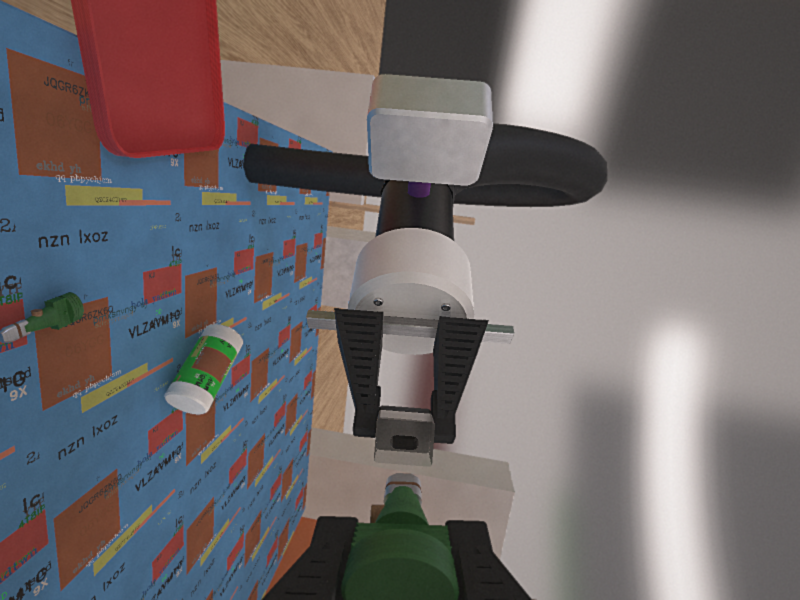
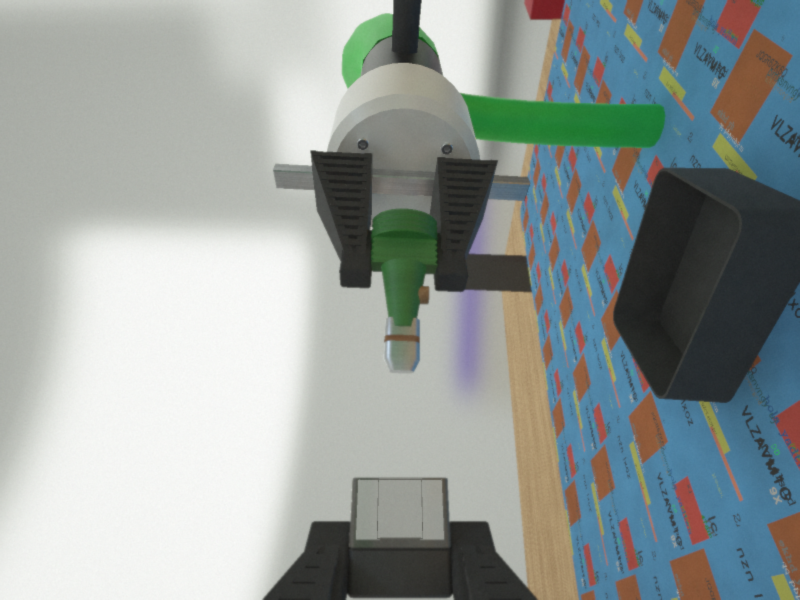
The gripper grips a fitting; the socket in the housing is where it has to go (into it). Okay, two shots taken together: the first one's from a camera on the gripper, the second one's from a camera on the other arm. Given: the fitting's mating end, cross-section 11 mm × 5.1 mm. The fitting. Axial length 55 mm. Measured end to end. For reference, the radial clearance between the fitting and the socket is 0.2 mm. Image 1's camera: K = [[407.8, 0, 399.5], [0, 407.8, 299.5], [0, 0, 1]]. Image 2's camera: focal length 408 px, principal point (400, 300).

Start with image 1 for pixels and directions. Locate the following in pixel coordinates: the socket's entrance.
(404, 442)
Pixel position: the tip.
(403, 478)
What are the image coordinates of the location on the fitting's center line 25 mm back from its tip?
(402, 516)
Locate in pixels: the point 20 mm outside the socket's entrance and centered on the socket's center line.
(405, 461)
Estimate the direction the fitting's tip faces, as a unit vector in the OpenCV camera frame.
[0.02, 0.03, 1.00]
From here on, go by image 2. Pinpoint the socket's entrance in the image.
(399, 478)
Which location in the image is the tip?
(401, 371)
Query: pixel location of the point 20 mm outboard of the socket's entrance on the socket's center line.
(399, 401)
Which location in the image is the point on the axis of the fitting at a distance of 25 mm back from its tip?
(403, 295)
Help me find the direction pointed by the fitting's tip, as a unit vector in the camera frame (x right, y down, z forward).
[-0.02, 0.90, -0.43]
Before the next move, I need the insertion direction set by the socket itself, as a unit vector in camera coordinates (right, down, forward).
[0.00, 0.90, -0.43]
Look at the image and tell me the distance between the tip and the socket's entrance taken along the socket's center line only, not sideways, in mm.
29.1
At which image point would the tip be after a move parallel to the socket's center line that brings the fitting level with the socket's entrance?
(401, 479)
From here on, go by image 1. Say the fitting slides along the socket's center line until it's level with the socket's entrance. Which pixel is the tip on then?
(402, 448)
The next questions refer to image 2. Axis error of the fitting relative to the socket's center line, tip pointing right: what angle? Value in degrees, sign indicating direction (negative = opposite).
-1
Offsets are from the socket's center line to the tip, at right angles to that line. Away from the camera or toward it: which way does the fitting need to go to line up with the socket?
toward
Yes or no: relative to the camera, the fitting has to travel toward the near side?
Yes
